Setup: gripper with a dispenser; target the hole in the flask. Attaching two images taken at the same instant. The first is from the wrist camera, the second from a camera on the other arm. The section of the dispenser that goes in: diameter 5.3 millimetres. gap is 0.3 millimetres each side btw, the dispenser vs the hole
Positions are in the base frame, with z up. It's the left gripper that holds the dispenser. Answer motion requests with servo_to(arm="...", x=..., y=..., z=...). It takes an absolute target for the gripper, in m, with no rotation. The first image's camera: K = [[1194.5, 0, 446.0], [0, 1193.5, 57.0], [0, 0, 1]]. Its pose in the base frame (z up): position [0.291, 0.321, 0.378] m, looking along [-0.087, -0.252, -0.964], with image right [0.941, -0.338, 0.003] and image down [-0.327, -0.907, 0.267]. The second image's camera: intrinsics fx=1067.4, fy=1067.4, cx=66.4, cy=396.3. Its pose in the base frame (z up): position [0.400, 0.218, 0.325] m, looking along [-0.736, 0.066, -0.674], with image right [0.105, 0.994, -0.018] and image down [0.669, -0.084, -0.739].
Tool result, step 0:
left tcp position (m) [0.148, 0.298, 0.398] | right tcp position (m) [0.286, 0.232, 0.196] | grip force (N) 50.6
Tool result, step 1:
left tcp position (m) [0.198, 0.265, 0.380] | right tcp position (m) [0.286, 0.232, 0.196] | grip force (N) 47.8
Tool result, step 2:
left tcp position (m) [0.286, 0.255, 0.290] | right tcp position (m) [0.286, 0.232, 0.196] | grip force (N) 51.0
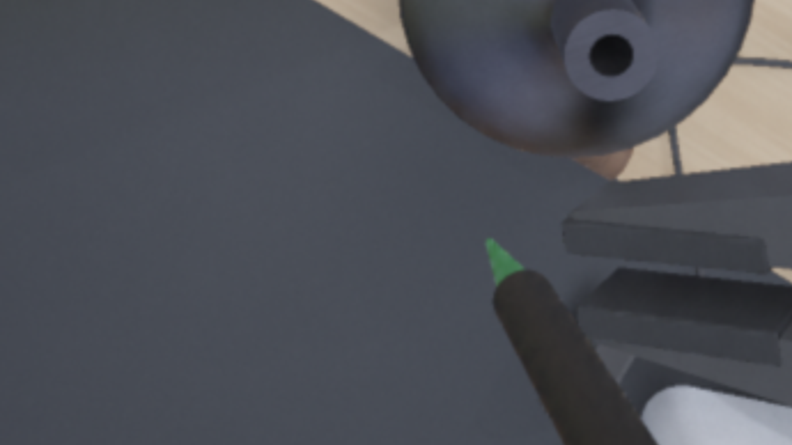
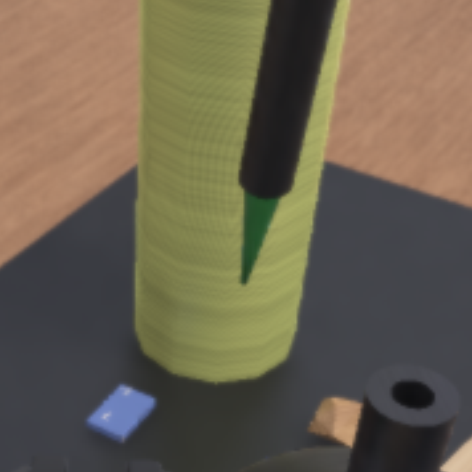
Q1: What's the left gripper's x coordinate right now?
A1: 0.286

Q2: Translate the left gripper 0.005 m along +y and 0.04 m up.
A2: servo_to(arm="left", x=0.286, y=0.260, z=0.330)

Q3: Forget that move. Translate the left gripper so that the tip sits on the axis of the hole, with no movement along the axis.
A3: servo_to(arm="left", x=0.310, y=0.273, z=0.290)

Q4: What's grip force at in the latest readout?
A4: 51.0 N
